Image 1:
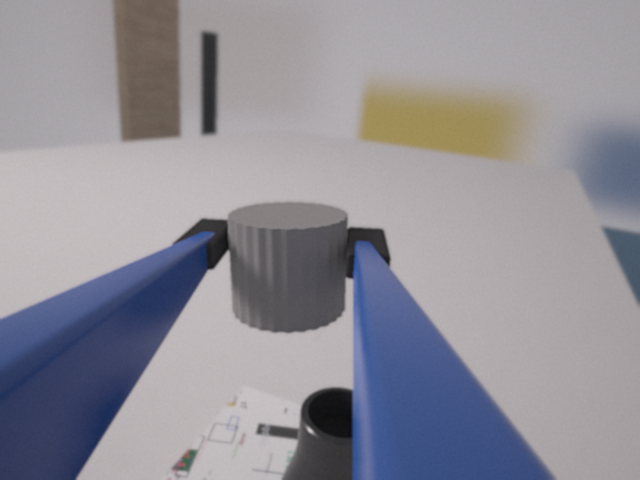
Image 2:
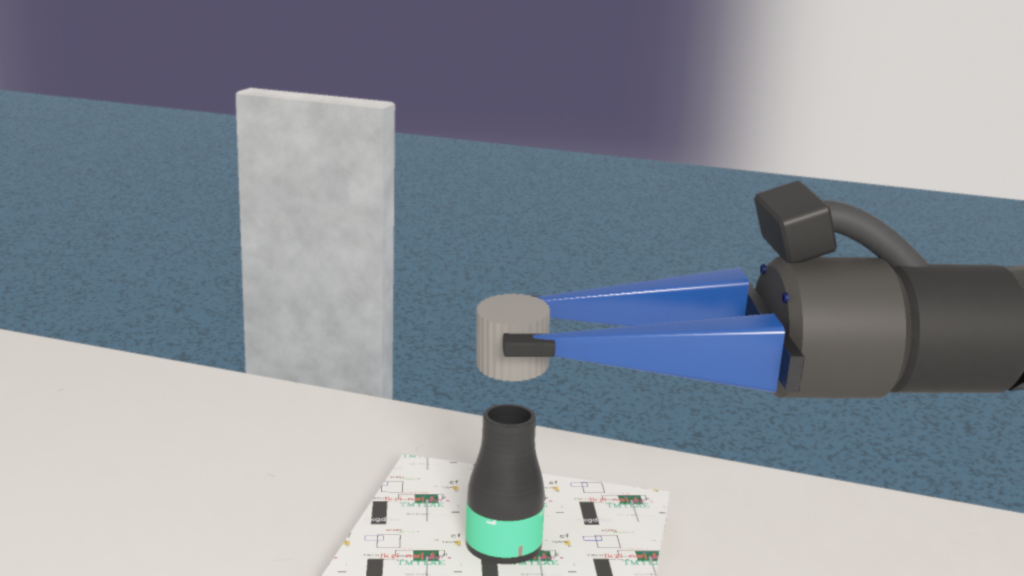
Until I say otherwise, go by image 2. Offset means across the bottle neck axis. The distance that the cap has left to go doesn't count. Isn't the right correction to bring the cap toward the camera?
No
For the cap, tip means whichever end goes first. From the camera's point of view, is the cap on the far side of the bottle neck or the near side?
The near side
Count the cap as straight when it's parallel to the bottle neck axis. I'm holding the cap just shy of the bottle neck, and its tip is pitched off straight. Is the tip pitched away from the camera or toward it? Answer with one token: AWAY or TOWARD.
AWAY
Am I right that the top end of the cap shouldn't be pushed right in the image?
No
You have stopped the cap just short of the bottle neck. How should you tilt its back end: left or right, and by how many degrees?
Right, 1.9°
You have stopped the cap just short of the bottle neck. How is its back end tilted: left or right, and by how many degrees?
Left, 1.9°
